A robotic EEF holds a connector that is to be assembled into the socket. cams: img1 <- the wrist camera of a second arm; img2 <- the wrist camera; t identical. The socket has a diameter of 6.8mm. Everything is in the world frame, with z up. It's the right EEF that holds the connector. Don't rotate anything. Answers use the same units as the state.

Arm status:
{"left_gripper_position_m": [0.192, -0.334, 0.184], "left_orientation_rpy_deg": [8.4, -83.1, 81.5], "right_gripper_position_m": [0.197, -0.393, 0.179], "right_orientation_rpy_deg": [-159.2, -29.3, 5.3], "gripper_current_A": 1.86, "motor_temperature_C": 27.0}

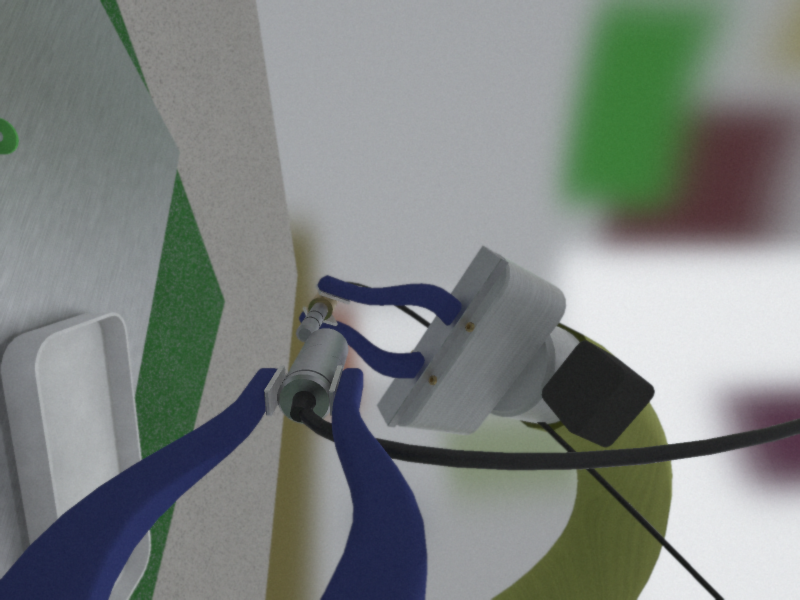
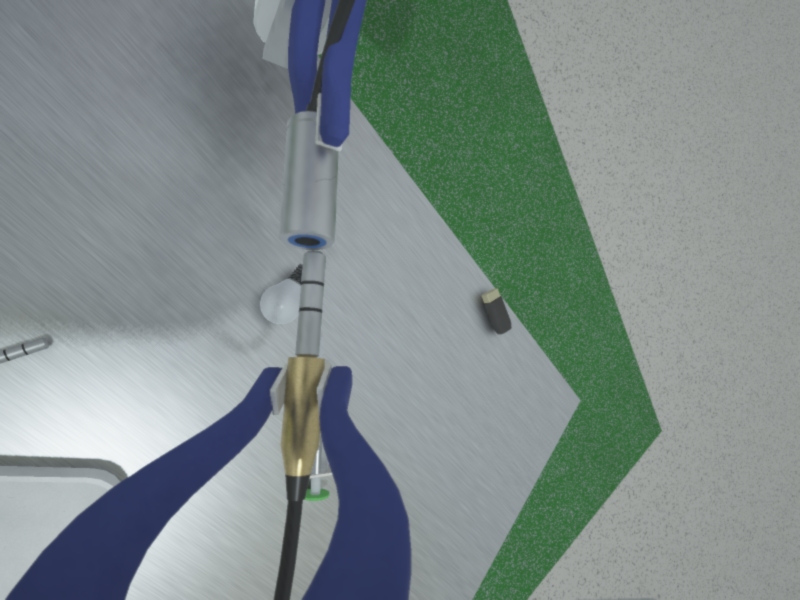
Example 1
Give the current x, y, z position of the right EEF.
[0.197, -0.393, 0.179]
